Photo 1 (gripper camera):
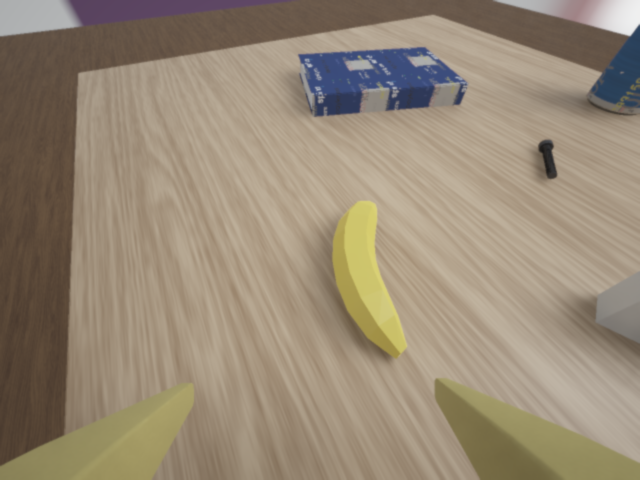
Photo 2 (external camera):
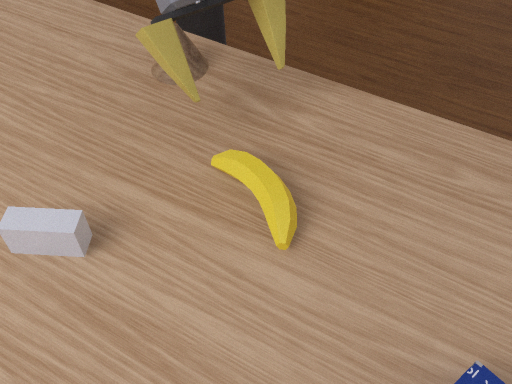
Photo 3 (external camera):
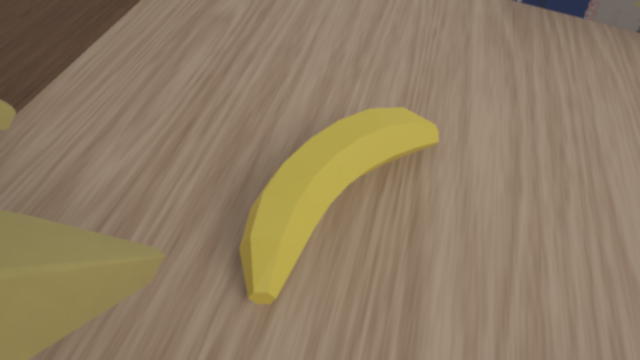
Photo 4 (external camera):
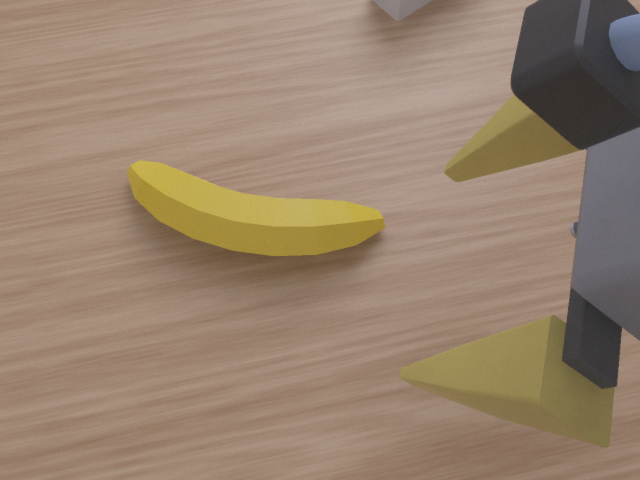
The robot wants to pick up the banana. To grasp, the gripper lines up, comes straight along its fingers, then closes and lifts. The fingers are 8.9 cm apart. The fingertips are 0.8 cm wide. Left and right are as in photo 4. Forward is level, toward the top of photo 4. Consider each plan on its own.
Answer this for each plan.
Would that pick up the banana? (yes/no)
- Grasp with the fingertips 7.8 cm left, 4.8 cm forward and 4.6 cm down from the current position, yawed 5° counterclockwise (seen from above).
yes
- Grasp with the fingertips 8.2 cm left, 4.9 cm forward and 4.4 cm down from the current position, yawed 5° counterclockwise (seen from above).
yes
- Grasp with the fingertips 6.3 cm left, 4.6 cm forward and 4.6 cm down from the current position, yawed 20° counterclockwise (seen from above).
yes
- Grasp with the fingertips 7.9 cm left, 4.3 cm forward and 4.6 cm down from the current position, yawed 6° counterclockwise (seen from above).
yes
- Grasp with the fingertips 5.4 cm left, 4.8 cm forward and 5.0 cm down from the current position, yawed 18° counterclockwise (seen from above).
yes
